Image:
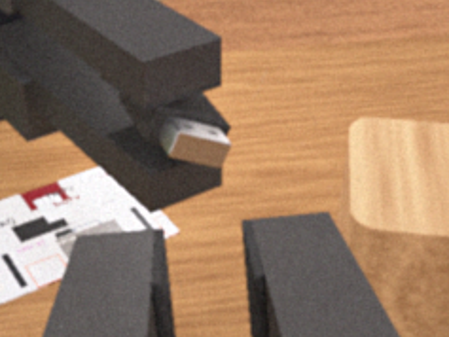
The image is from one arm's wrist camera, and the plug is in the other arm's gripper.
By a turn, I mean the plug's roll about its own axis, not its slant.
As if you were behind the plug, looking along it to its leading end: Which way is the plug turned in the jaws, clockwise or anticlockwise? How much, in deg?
26° anticlockwise
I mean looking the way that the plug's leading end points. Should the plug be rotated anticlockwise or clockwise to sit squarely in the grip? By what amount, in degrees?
26° clockwise
